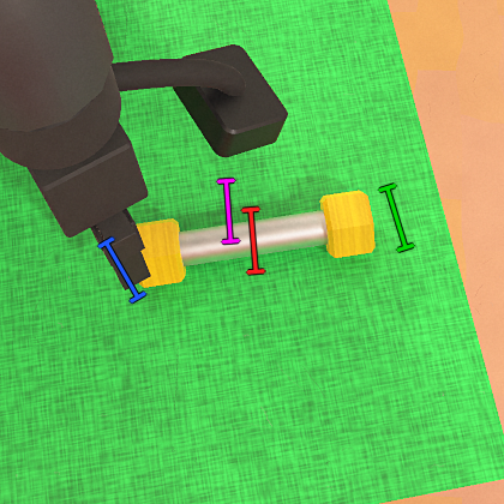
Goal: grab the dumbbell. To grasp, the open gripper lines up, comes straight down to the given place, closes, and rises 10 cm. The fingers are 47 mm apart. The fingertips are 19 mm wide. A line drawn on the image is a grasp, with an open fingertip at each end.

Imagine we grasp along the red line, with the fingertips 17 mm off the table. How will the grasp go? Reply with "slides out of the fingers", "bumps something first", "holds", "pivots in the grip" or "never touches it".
holds
